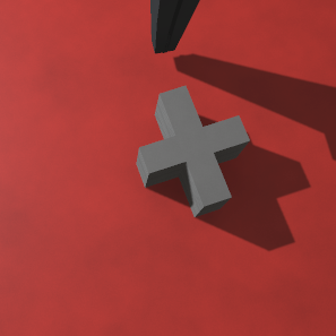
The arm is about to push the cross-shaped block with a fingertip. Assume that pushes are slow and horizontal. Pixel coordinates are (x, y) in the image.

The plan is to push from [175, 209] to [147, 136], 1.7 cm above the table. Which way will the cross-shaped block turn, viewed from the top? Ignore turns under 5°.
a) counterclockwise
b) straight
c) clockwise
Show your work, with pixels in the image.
In the image, it goes mostly up.
The center of mass is at [190, 152].
The push's line passes left of the center of mass.
Pushing up, left of the center of mass, turns it clockwise.
Answer: c
